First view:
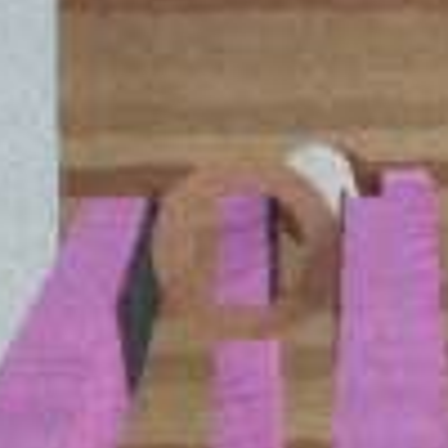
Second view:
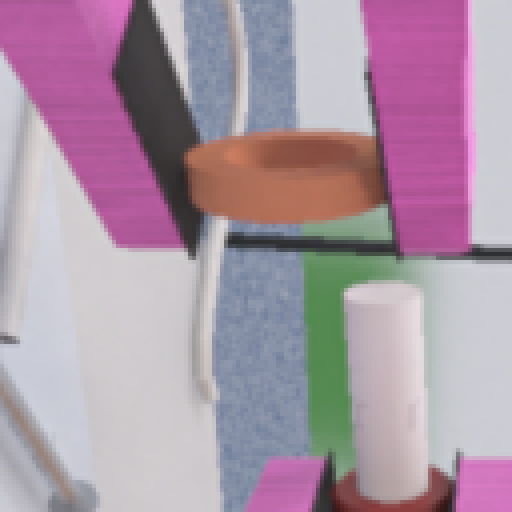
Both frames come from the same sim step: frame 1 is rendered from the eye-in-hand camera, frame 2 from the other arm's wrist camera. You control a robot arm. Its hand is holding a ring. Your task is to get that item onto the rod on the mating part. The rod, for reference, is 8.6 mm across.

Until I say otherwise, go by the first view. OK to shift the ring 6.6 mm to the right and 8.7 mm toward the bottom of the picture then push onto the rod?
Not yet. That move goes the wrong way. Swing the ring's rear end 4.0° toward the top of the picture, pivoting on its leading end. Shift the ring 6.6 mm to the right and 8.7 mm toward the top of the picture. Then guide it straight on.
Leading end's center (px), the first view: (250, 247)
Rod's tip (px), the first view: (316, 180)
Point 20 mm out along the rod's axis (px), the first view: (306, 161)
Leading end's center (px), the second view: (296, 194)
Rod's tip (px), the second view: (382, 292)
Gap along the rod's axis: 12.4 mm
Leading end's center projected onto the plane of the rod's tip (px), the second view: (307, 315)
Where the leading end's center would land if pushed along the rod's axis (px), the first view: (261, 252)
